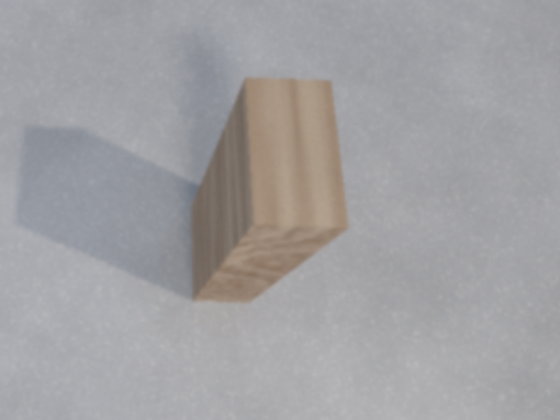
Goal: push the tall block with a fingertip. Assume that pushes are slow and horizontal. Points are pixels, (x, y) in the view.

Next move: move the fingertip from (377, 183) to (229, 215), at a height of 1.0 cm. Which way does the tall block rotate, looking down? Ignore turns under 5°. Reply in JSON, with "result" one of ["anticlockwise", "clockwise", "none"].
{"result": "anticlockwise"}
